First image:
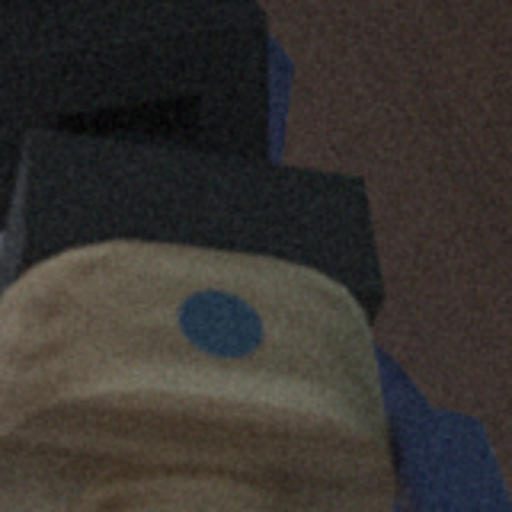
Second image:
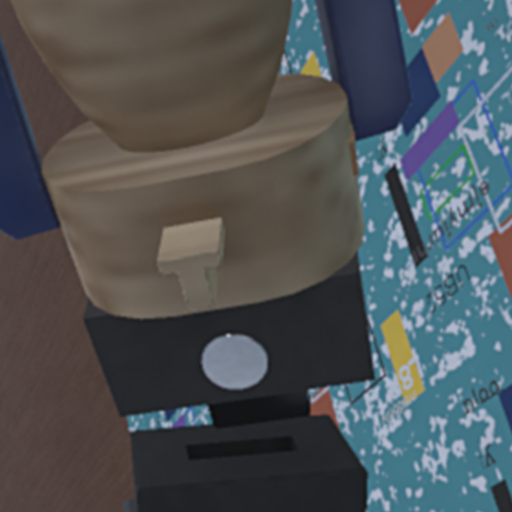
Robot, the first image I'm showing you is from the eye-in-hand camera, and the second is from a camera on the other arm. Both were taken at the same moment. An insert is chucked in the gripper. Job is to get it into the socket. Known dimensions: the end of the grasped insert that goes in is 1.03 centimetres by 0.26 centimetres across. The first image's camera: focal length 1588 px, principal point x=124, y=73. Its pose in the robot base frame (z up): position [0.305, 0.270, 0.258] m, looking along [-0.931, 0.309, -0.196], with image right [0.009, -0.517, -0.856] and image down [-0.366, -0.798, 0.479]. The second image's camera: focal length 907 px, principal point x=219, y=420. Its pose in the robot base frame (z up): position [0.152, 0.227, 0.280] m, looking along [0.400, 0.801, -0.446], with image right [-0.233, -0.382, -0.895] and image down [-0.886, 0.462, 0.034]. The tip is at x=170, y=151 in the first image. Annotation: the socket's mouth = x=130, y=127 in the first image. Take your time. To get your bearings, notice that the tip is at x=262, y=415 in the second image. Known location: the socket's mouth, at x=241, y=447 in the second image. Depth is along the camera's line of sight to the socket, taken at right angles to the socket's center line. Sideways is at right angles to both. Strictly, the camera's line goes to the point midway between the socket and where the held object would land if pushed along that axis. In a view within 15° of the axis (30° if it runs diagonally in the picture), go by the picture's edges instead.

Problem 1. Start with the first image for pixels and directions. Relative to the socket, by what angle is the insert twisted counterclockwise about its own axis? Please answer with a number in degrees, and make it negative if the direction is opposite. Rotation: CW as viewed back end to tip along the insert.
-13.0
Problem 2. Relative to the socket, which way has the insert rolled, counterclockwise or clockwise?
clockwise
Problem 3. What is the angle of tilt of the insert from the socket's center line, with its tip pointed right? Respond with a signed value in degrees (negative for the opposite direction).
17.8
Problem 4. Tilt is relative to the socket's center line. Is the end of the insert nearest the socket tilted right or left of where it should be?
right
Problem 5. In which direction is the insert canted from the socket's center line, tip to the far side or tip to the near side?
near side
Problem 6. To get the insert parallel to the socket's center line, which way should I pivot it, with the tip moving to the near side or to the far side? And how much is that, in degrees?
8.7 degrees to the far side
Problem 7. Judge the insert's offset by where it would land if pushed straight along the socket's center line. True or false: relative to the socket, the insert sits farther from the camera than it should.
True
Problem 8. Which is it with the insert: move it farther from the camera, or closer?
Move it closer to the camera, 1.4 mm.
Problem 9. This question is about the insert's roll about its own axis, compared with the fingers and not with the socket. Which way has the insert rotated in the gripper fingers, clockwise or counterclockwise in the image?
Clockwise
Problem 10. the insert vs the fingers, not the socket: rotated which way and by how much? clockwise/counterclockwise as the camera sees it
clockwise, 13.0°
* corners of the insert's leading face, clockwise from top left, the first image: x=111, y=130, x=236, y=148, x=228, y=171, x=105, y=153
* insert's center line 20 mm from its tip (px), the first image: x=181, y=353
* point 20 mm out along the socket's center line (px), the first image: x=200, y=256
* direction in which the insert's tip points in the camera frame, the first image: [-0.01, -0.64, 0.77]
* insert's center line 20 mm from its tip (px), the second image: x=220, y=247
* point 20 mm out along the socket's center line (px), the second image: x=236, y=261
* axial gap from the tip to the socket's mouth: 3.8 mm
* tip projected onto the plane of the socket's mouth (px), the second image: x=263, y=448
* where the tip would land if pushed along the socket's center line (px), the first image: x=158, y=129
